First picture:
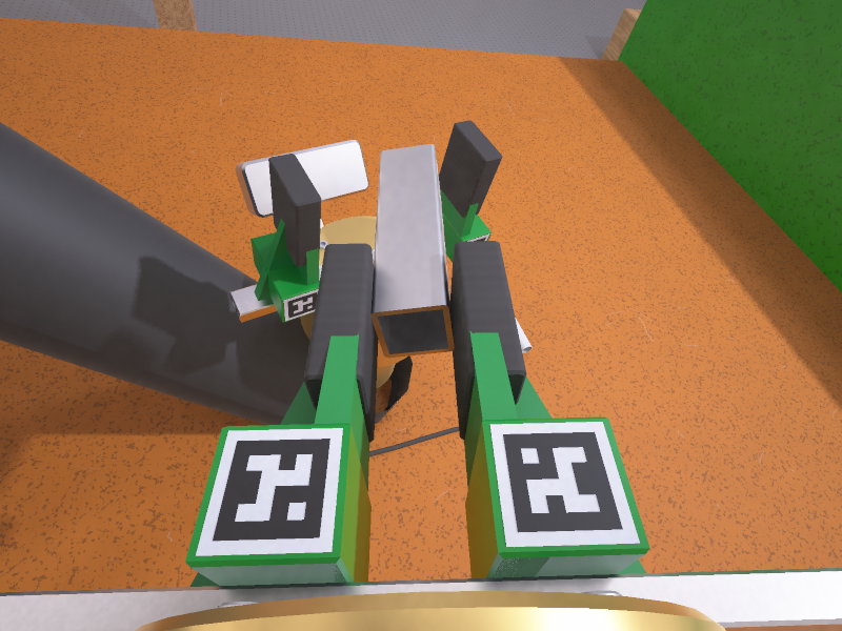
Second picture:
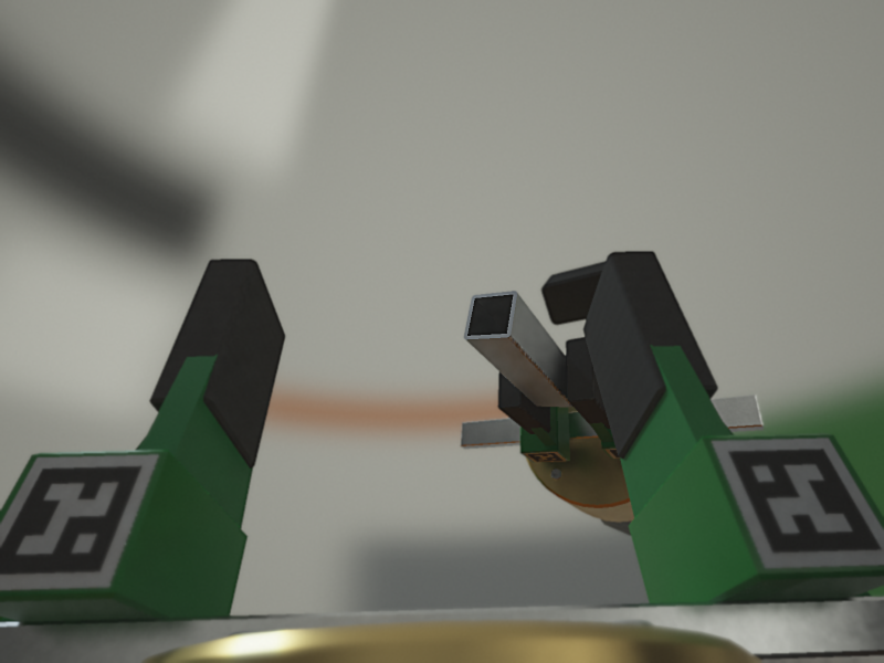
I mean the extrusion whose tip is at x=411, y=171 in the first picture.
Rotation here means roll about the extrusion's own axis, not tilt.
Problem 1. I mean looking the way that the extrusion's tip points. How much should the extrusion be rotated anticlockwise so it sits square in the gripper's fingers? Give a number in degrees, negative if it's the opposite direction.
-7.7
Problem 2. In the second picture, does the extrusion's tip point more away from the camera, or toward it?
toward
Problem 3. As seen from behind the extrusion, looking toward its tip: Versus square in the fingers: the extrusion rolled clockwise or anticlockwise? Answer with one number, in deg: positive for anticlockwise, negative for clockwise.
7.7
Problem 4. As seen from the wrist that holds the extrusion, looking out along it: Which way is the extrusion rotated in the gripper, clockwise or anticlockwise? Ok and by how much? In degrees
anticlockwise, 7.7°
